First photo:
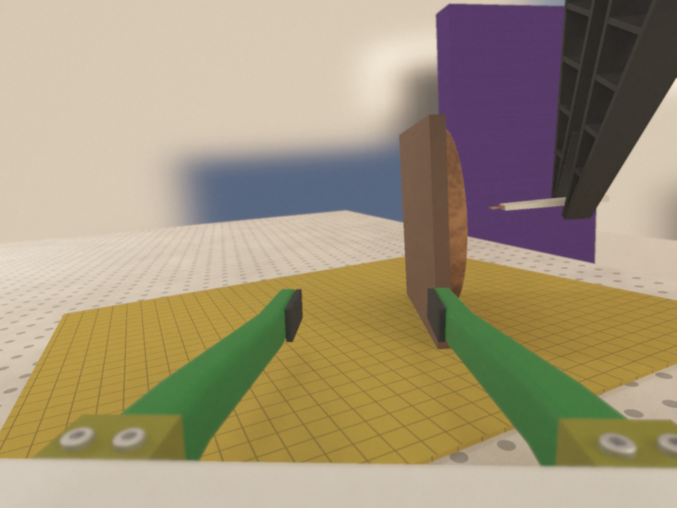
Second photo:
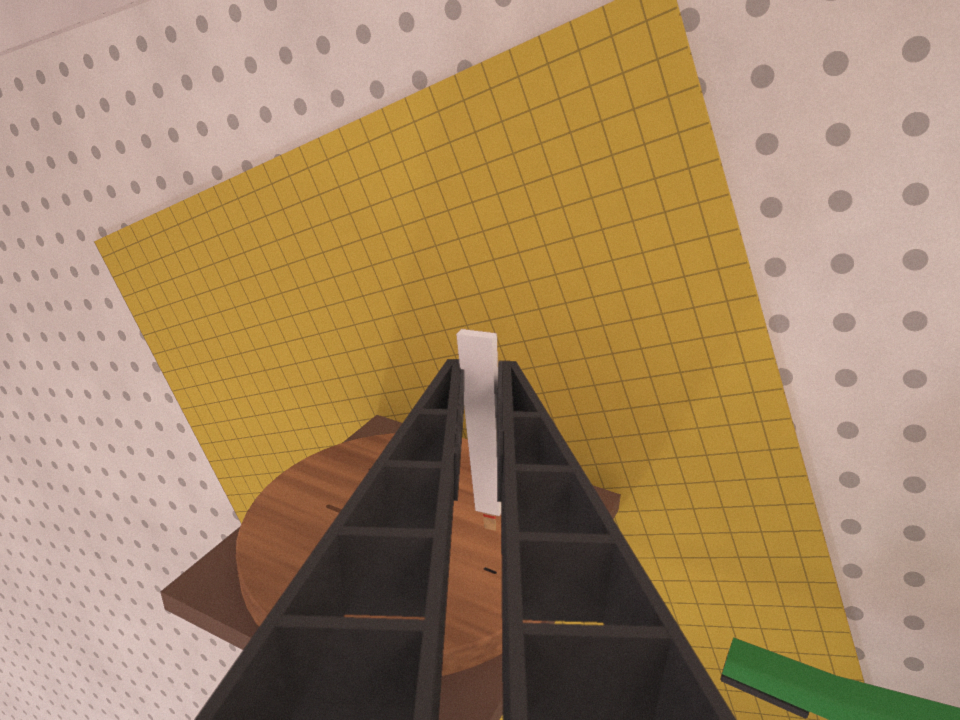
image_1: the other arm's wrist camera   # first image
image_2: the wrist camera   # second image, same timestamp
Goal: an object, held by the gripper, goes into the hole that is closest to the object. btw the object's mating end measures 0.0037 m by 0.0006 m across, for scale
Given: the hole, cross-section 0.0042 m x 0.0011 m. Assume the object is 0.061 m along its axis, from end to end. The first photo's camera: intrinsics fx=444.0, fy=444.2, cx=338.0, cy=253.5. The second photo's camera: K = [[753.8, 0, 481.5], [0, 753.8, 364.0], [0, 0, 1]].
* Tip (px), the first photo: [490, 208]
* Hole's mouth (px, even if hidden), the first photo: [457, 212]
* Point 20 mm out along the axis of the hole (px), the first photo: [496, 210]
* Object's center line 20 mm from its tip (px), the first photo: [528, 204]
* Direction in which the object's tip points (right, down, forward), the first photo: [-0.99, 0.10, -0.07]
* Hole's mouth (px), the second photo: [490, 570]
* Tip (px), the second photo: [490, 528]
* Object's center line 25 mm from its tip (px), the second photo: [485, 454]
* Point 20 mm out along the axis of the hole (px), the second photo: [492, 517]
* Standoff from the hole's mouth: 17 mm
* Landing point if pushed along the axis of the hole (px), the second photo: [488, 573]
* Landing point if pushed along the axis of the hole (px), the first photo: [457, 210]
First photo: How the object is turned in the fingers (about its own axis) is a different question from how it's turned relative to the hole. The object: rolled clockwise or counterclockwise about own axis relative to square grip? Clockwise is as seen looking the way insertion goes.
Clockwise
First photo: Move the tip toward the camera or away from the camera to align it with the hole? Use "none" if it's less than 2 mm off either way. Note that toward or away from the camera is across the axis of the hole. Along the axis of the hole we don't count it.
none
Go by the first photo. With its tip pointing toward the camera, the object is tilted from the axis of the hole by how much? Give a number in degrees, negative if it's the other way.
5.3
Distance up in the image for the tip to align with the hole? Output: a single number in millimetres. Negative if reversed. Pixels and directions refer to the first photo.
-1
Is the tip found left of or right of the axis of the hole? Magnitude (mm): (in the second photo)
0 mm
